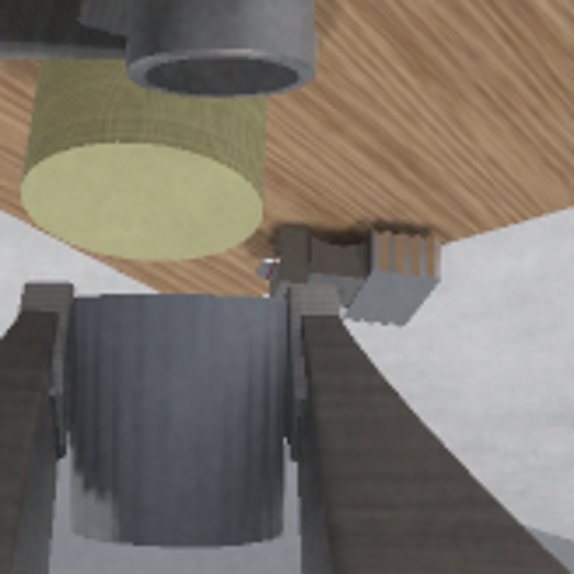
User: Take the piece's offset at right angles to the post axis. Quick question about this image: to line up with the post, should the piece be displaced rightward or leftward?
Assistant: It should be displaced rightward.
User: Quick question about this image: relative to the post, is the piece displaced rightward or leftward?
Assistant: It's displaced leftward.
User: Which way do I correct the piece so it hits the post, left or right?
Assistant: right
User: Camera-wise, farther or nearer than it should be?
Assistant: Farther
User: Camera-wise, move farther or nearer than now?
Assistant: Nearer
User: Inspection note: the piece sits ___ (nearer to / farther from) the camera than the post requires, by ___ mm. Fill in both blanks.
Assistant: Farther from, 23.2 mm
